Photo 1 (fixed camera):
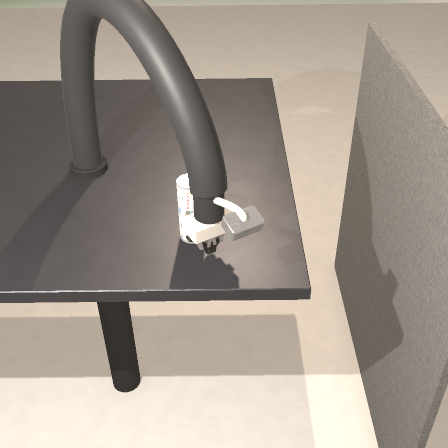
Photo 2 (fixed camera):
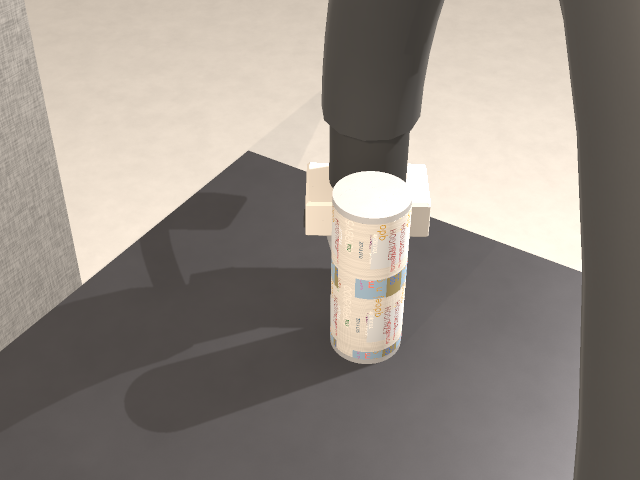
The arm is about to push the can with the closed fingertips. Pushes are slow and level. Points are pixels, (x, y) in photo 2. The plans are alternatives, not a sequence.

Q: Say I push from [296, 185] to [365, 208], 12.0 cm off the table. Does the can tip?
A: Yes.

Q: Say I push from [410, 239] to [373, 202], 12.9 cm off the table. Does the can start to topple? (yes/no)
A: yes
